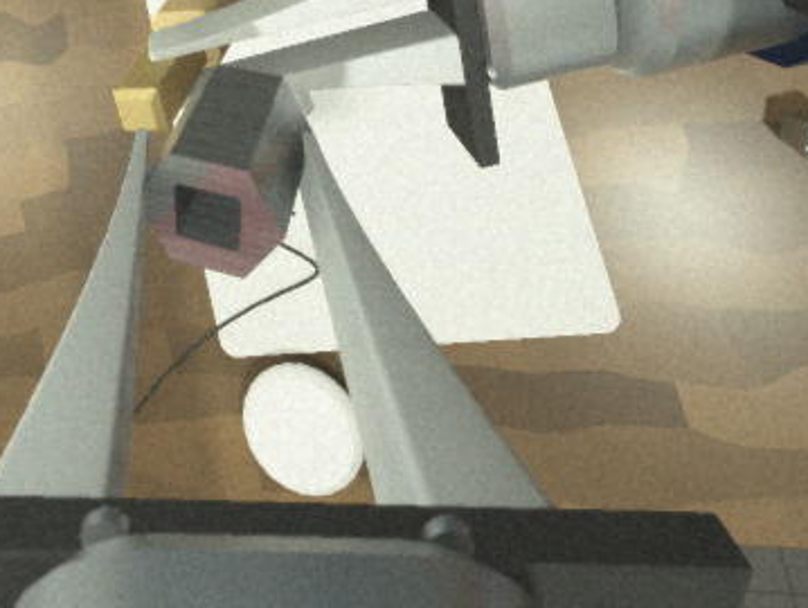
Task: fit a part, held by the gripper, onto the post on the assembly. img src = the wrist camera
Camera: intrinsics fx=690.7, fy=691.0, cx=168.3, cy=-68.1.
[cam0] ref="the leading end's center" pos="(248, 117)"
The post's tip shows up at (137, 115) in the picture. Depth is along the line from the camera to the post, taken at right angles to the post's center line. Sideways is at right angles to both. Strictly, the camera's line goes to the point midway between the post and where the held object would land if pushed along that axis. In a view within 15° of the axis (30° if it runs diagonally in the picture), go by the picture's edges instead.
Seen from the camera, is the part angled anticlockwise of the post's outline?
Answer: No

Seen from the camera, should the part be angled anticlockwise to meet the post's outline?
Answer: Yes

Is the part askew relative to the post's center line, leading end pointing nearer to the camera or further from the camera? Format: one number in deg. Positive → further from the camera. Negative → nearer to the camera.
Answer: 0

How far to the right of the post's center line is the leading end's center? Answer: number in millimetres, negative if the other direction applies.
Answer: 23.4

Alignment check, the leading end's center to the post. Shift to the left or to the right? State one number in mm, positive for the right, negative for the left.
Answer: -23.4

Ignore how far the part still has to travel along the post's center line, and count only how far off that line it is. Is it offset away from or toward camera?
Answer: Toward

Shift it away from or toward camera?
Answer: Away
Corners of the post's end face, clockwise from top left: (113, 97), (151, 96), (162, 132), (125, 133)
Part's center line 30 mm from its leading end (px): (211, 207)
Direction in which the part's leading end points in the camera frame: [0.34, -0.35, 0.87]

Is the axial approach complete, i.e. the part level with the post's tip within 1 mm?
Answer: Yes
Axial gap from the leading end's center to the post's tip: 0.2 mm
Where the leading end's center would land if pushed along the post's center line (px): (248, 117)
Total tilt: 0°
